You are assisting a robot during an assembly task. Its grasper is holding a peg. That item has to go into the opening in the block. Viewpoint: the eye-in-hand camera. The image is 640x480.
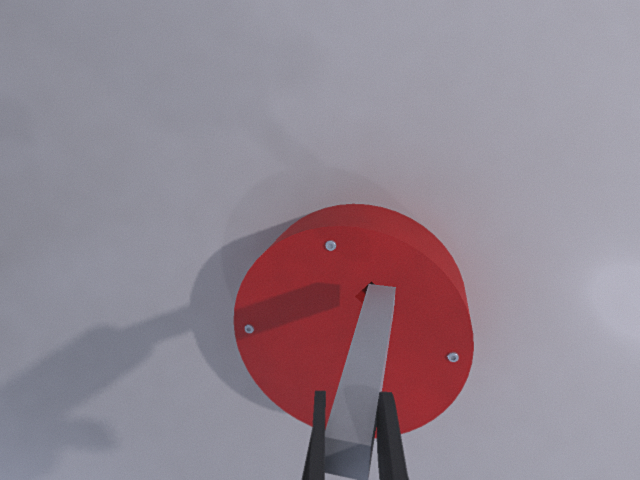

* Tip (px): (381, 297)
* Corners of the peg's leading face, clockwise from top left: (368, 283), (395, 287), (393, 311), (367, 307)
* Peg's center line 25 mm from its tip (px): (372, 335)
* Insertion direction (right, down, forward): [0.22, -0.33, 0.92]
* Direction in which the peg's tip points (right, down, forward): [0.22, -0.33, 0.92]
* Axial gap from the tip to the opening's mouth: 19.8 mm
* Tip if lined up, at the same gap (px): (365, 322)
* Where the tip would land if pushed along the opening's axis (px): (386, 274)

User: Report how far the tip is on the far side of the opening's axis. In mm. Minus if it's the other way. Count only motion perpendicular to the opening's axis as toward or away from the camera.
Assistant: -11.2

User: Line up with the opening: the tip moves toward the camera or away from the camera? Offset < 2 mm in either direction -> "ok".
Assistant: Away

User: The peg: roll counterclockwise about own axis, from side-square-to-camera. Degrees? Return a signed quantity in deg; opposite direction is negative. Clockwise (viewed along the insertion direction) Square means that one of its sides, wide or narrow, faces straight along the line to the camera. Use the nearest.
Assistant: 7

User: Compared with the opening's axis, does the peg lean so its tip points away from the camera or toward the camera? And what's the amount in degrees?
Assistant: 0 deg
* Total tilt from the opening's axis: 0 deg
